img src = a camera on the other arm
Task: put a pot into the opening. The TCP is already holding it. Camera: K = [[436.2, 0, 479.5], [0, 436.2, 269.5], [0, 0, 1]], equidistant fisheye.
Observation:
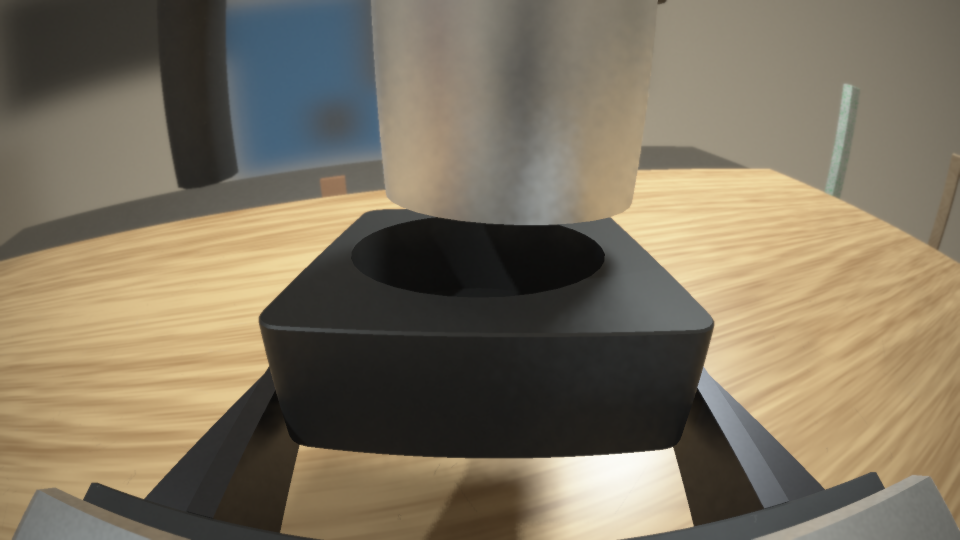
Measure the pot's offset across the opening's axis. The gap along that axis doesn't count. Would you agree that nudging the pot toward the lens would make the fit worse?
No
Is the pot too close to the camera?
No.
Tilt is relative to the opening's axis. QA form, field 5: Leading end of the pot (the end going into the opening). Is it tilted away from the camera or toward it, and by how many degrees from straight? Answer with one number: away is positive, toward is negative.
3°
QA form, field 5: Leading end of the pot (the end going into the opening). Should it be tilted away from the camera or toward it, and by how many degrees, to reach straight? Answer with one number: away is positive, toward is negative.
-3°
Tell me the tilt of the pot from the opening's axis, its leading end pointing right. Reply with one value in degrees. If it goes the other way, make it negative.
-1
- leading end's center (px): [509, 187]
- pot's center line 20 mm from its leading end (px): [512, 83]
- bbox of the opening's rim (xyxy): [351, 215, 603, 297]
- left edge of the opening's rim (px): [356, 243]
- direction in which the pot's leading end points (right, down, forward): [-0.01, 0.91, 0.40]
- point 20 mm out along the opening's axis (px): [478, 143]
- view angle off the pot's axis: 77 deg
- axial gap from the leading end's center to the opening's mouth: 11.4 mm
